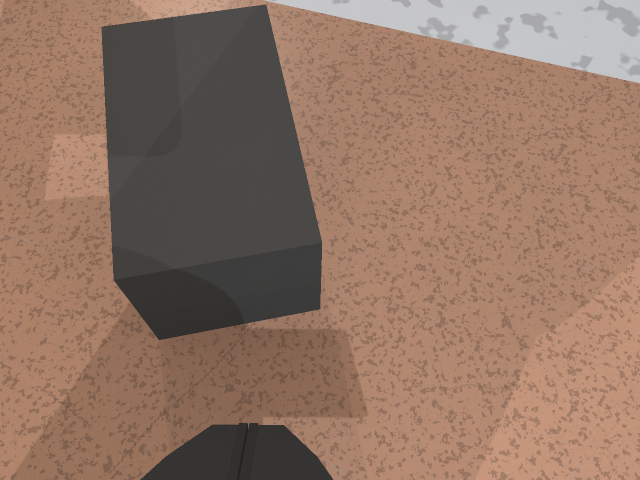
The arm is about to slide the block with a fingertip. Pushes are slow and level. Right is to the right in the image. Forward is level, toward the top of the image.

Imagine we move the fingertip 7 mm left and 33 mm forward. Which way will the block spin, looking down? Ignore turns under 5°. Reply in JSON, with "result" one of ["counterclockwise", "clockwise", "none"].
{"result": "none"}
